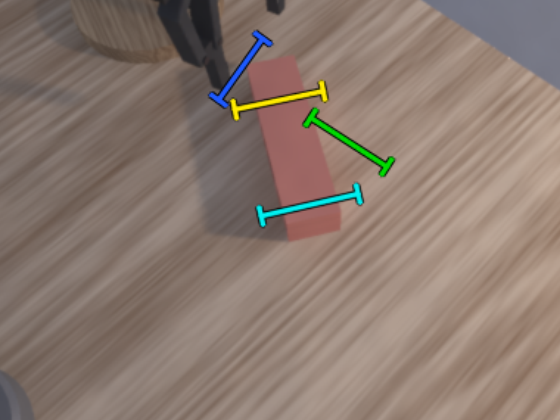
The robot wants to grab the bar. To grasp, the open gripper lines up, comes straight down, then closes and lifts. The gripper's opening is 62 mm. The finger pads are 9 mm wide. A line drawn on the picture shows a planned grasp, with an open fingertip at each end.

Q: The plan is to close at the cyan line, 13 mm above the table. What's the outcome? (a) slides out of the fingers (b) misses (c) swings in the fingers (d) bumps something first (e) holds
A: e
